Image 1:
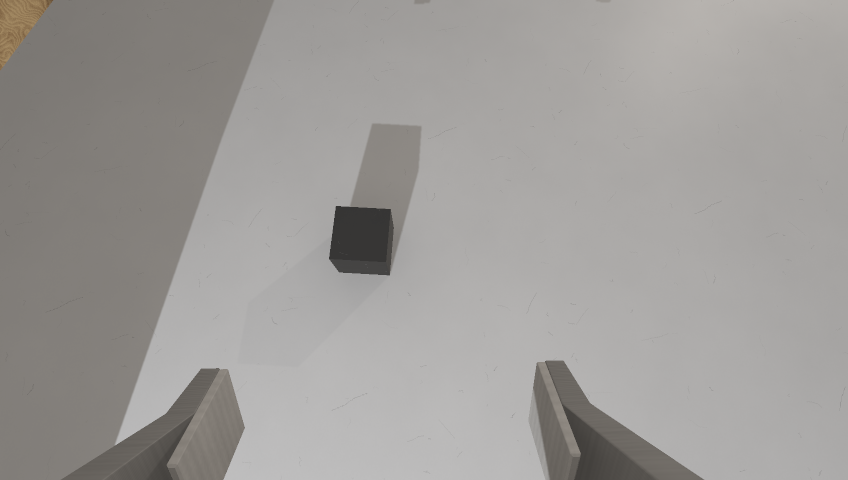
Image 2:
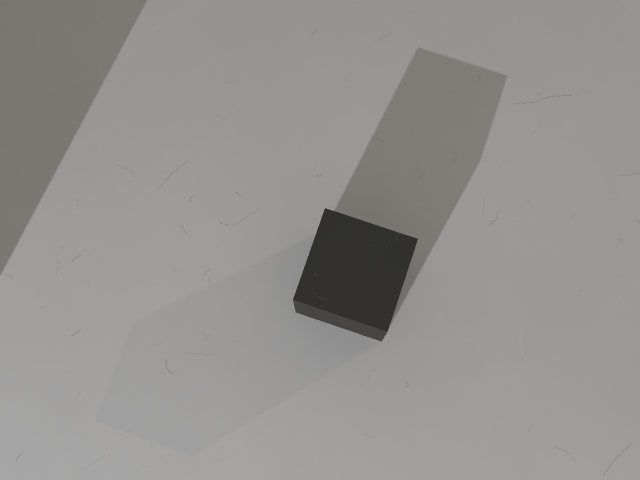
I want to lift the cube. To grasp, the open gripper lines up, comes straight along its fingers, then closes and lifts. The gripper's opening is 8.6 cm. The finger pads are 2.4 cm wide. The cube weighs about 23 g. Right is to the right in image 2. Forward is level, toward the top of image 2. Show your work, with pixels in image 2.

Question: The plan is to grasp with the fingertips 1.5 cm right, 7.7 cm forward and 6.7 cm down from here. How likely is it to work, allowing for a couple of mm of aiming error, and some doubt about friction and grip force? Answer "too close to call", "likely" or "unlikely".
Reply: Open fingertips: (263, 234) and (557, 308)
Their height above the table: 4.3 cm
Way in: clear.
Between the pads: nothing. They close 0.7 cm short of it.
Answer: unlikely
